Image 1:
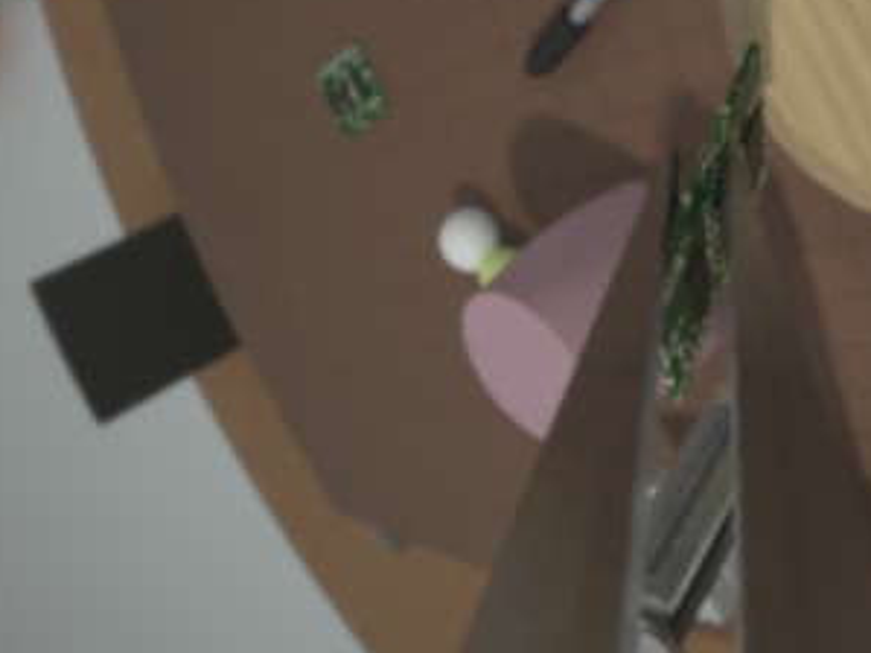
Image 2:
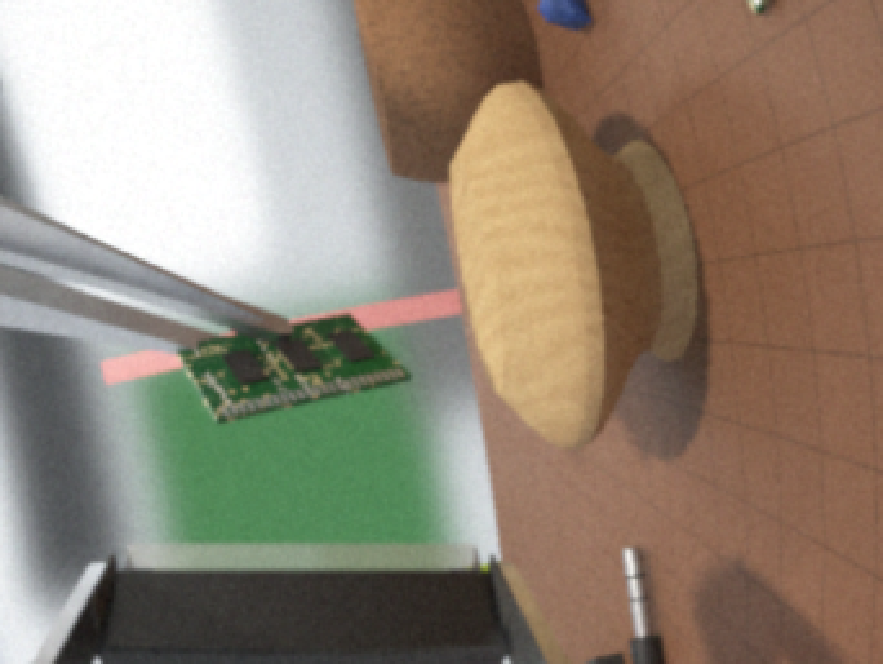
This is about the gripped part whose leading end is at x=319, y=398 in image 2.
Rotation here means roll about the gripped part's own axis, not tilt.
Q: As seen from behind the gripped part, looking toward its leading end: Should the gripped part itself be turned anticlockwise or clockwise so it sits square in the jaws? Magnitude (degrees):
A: 18° anticlockwise

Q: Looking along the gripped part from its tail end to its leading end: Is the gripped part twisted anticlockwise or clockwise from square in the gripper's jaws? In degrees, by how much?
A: 18° clockwise

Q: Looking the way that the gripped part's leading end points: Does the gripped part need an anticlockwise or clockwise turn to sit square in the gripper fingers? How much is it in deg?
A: 18° anticlockwise

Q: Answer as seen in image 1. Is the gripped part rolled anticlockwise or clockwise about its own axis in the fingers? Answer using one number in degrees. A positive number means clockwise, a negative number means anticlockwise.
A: 18
